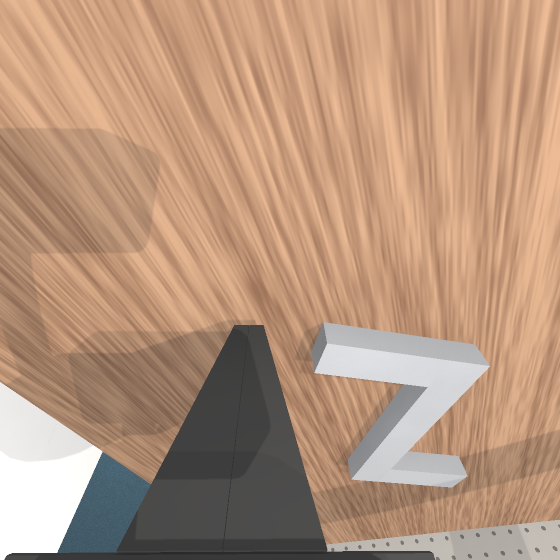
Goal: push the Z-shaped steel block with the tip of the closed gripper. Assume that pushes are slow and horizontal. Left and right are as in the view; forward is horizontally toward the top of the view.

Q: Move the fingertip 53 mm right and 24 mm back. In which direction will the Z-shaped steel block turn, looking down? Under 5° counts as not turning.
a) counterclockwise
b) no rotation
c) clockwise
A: c

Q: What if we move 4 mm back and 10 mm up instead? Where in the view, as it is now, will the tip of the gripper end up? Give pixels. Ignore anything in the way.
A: (248, 358)

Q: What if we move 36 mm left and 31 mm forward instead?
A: (149, 278)

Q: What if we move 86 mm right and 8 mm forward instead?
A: (451, 320)

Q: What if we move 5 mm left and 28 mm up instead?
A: (231, 391)

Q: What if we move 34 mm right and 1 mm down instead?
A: (326, 333)
